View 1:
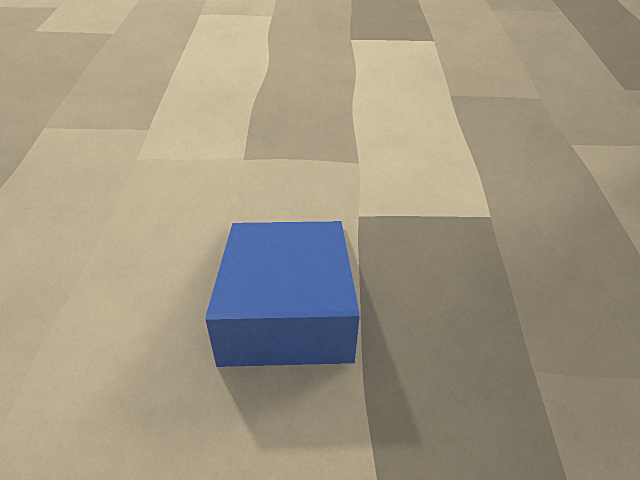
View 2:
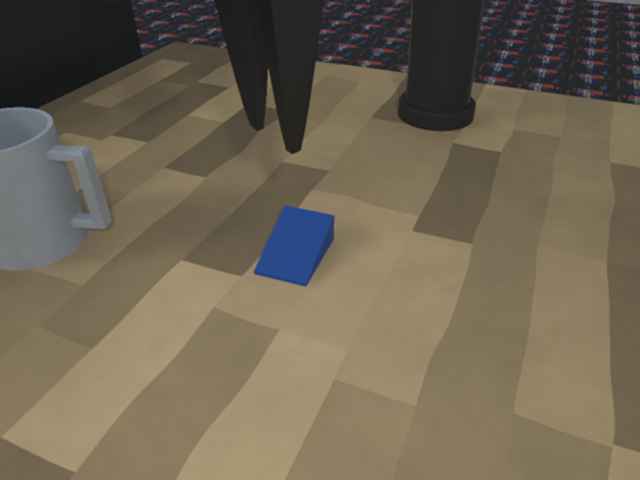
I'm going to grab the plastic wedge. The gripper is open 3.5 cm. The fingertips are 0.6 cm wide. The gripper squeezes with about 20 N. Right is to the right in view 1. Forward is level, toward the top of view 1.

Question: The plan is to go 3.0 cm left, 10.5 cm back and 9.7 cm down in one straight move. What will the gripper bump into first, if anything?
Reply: Nothing
